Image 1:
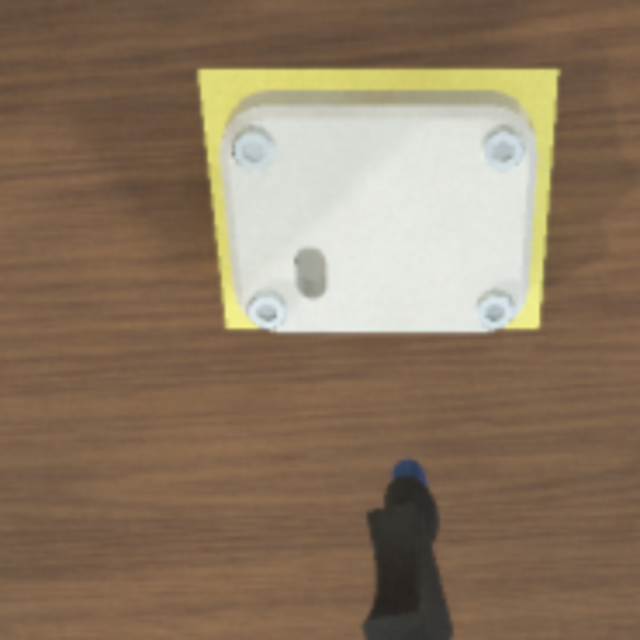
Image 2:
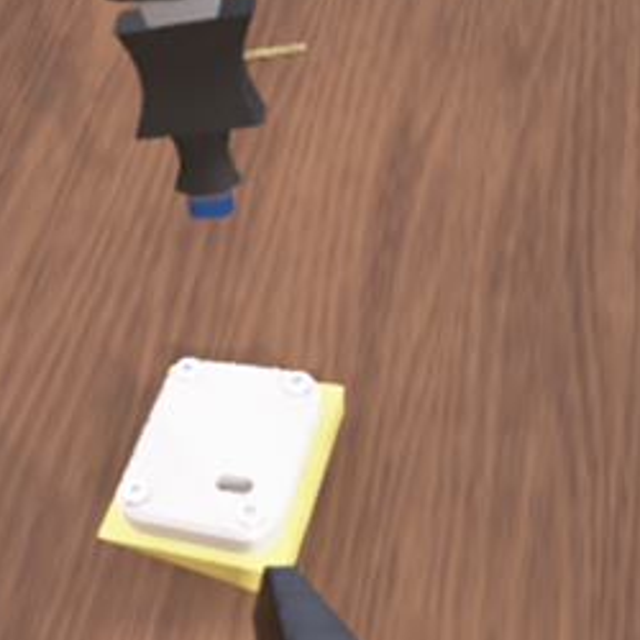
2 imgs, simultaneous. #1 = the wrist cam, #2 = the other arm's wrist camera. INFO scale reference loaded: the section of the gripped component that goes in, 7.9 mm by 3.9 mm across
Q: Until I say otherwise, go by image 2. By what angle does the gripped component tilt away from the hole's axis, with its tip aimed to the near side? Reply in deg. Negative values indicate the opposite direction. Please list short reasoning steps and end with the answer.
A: Tip at x=212, y=211
30 mm back along its center line: x=189, y=46
If it were straight, that would be at x=187, y=46
The difference has a component of 0.2 px to the near side
At about 3.6 px/mm, that's 0.2 / 3.6 = 0.1 mm
Its tail end leans asin(0.1 / 30) = 0° that way
=> 0
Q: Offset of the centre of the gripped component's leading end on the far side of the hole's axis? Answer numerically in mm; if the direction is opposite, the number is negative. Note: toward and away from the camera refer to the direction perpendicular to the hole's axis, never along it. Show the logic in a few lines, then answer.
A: Image 2: tip at x=212, y=211, hole at x=234, y=484
Image 1: tip at x=411, y=483, hole at x=311, y=273
Let g be the gap along the axis, d the offset away from image 2's camera, and s the offset to the right in image 2
s ≈ 4.0 mm
In image 2 it looks 47.9 mm out along the axis: 0.59 g + 0.81 d - 0.01 s = 47.9
In image 1 it looks 23.1 mm out along the axis: 0.47 g - 0.48 d + 0.74 s = 23.1
Solving: g = 59.2 mm, d = 16.0 mm
=> +16.0
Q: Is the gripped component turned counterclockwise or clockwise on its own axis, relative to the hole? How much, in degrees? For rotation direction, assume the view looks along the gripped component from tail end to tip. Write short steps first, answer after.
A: Across its tip, its midline runs from x=189, y=213 to x=234, y=209
Matched to the hole, that would run from x=190, y=210 to x=233, y=212
So it's rolled about 12° counterclockwise
=> 12 deg counterclockwise
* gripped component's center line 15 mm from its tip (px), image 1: x=411, y=562
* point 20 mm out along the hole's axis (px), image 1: x=303, y=338
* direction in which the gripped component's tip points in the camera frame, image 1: [0.00, -0.69, 0.72]
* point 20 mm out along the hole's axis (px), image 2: x=224, y=426
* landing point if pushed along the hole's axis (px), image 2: x=243, y=426
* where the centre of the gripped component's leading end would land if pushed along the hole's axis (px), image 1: x=411, y=257
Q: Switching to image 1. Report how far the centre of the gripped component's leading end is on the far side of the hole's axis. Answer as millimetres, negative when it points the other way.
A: -4.0
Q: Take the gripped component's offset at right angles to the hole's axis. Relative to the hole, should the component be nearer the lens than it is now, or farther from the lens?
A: Farther
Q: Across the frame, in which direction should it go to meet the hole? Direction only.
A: left
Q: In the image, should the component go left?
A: Yes
